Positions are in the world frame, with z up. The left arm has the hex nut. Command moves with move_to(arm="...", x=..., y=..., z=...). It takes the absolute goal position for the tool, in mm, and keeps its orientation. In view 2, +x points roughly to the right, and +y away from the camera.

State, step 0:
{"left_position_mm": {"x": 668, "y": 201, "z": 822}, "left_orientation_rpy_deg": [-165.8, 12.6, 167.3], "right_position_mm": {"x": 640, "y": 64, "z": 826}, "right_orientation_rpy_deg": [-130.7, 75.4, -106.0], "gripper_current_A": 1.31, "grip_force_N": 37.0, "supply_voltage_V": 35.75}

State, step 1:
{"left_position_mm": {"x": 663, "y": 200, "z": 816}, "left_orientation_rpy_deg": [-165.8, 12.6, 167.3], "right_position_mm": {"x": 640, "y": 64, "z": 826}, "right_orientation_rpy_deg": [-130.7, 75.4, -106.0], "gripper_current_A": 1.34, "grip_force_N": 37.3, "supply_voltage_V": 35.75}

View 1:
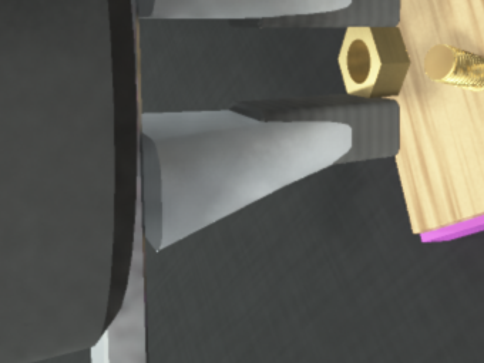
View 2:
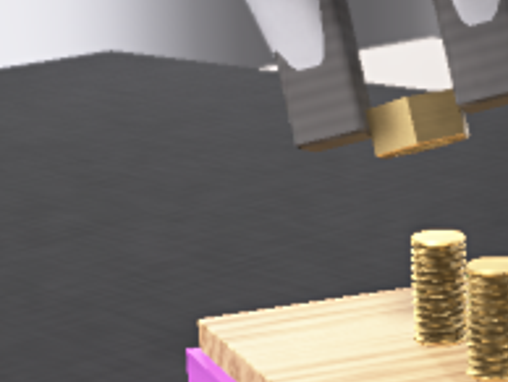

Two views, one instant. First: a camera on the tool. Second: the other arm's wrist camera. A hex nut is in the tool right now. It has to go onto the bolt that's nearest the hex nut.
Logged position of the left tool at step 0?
{"x": 668, "y": 201, "z": 822}

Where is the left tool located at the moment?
{"x": 663, "y": 200, "z": 816}

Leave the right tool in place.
move_to(arm="right", x=640, y=64, z=826)
